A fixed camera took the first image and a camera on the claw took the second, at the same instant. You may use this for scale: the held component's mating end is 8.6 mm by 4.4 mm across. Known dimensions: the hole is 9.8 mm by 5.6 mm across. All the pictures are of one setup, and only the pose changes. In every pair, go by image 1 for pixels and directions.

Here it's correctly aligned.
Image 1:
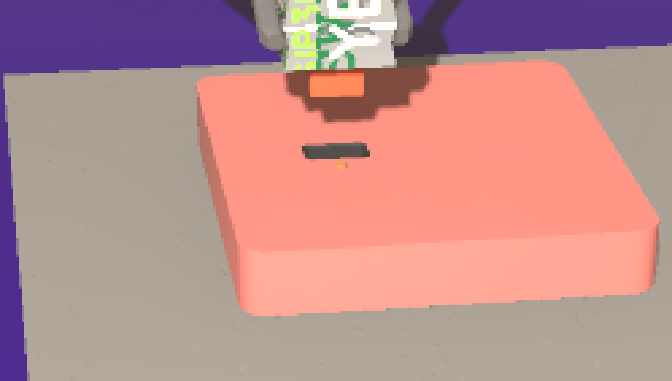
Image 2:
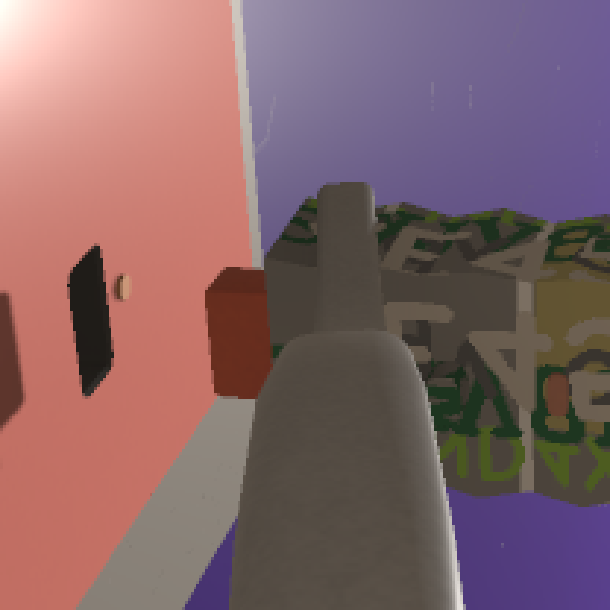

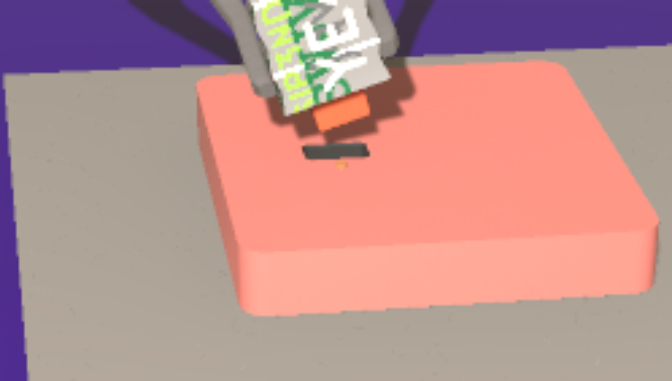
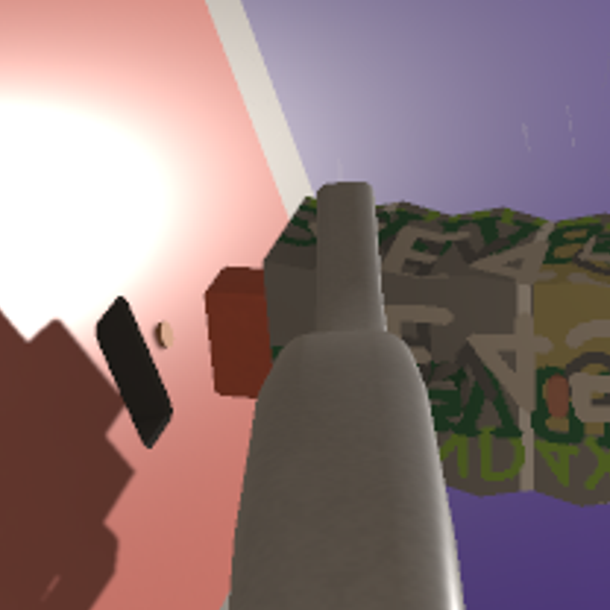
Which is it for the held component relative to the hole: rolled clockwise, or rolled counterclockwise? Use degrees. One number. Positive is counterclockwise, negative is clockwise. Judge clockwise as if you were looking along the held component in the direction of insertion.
2

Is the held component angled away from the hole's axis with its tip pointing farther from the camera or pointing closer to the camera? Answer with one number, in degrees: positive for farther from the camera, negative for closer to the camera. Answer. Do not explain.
2

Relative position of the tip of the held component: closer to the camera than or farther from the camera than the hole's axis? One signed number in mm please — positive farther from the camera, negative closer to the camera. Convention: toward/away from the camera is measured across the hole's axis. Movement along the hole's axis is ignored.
-2

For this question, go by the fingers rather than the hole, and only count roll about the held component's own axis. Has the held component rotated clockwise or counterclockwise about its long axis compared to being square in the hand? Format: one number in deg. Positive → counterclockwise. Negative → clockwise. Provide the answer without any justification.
2

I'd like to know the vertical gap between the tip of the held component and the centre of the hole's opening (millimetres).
6

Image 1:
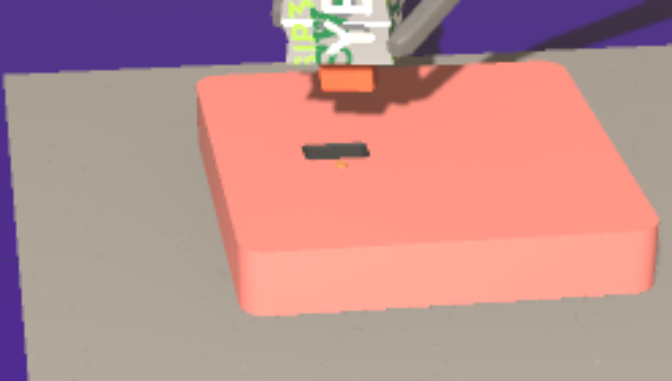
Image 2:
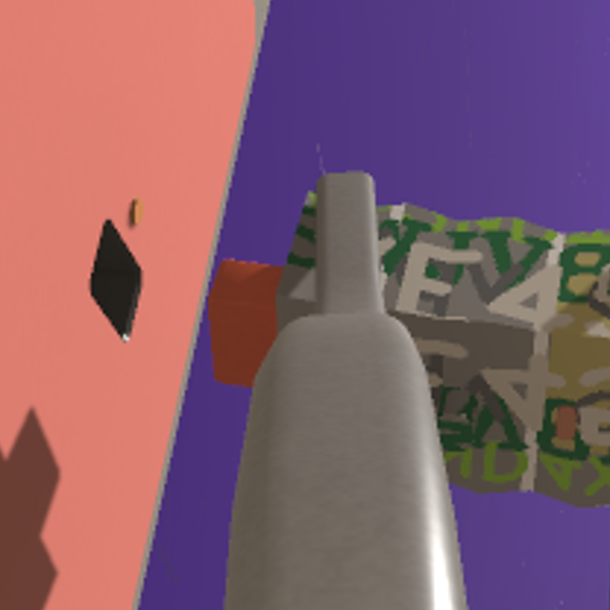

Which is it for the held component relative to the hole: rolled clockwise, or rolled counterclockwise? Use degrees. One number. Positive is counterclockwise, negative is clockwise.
-22

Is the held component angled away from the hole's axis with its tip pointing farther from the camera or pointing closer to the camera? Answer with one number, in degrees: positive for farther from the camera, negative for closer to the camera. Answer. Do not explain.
1

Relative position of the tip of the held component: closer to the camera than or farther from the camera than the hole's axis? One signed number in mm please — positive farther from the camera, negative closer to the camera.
4

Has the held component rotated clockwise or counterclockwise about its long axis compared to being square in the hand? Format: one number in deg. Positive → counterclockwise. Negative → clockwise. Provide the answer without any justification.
17

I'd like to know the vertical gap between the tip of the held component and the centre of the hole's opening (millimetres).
9

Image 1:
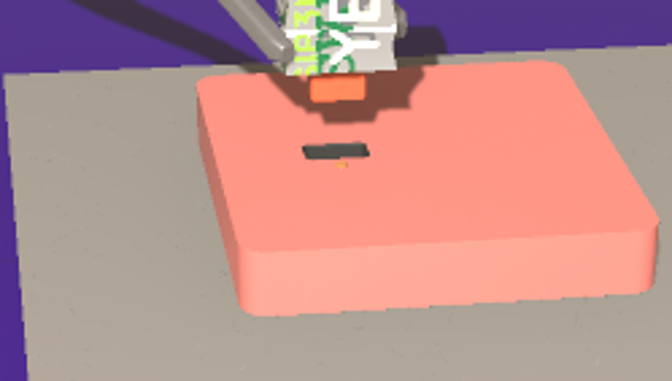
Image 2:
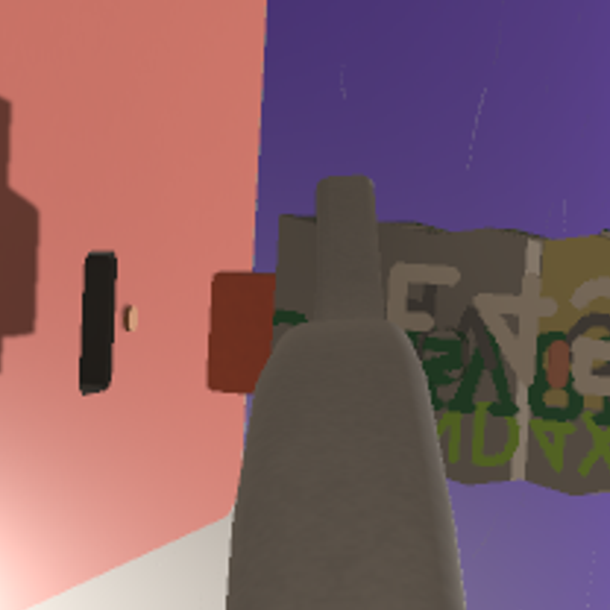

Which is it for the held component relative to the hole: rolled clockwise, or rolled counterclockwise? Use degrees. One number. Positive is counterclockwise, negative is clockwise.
0

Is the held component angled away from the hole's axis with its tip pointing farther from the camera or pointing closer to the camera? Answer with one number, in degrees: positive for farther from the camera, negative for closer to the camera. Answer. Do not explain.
0

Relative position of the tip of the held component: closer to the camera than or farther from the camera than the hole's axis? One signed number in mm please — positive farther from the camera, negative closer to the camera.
0

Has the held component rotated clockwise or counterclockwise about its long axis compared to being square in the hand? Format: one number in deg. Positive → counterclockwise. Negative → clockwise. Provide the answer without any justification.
-24

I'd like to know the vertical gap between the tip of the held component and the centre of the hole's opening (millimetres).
9

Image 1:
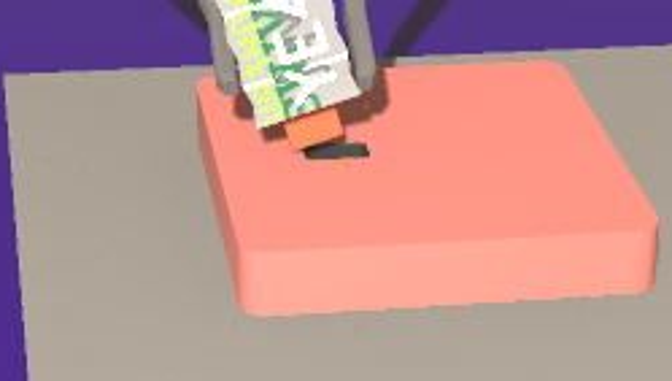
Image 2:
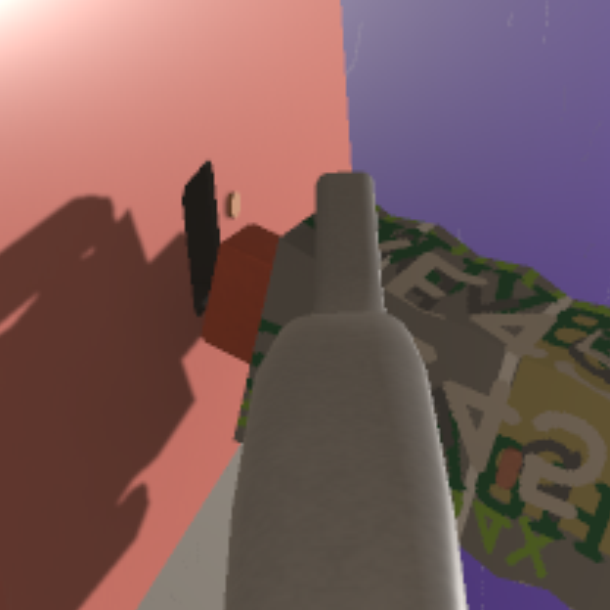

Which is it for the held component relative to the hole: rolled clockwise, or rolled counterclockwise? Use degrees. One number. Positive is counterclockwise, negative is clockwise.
-2

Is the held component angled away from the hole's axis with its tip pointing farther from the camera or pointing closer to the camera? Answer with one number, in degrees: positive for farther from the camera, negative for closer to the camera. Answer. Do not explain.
-10

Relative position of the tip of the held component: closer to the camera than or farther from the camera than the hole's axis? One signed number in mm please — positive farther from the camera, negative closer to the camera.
0

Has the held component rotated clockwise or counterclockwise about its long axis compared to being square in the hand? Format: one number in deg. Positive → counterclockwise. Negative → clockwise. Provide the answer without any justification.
-2

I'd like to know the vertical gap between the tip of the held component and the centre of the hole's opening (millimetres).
2

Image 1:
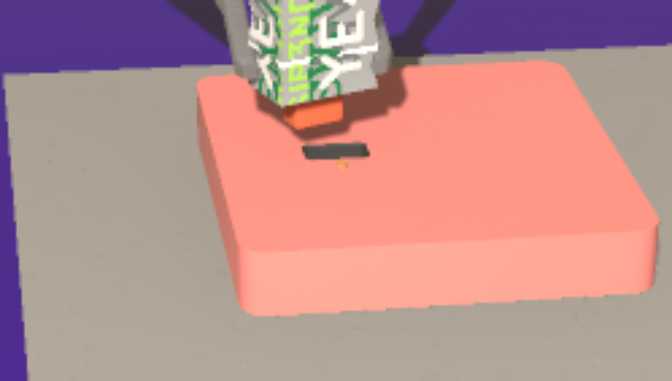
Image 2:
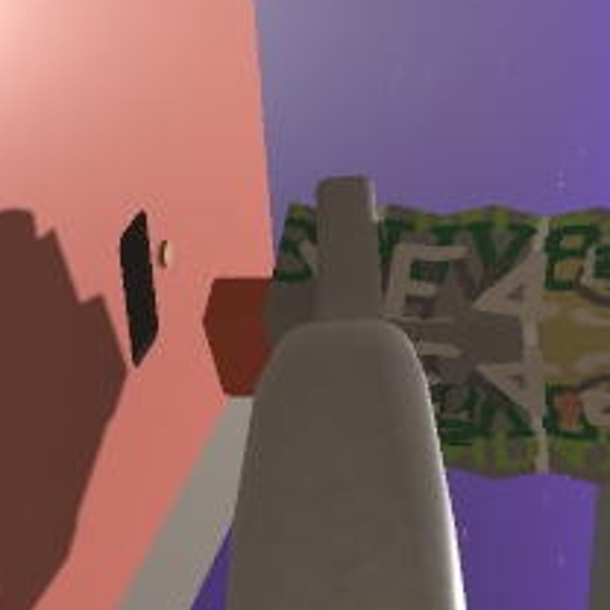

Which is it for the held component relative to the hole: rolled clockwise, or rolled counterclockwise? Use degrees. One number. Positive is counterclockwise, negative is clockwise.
22

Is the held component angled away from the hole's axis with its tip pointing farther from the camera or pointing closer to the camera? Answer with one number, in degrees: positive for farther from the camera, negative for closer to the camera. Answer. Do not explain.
1

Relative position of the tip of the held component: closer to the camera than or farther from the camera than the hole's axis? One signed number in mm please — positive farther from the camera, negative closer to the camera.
-1

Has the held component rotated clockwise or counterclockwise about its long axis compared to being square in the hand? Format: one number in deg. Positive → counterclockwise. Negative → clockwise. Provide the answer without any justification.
22

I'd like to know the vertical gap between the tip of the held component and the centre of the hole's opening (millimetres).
6
